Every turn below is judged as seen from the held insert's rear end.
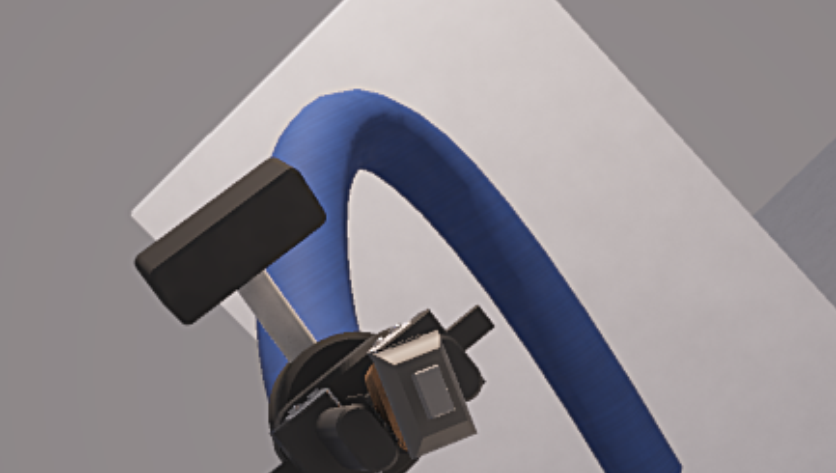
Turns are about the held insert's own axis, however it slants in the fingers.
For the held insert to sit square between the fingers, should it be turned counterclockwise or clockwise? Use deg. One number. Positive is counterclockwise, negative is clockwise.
-18
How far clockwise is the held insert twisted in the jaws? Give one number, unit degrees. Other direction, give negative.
-18
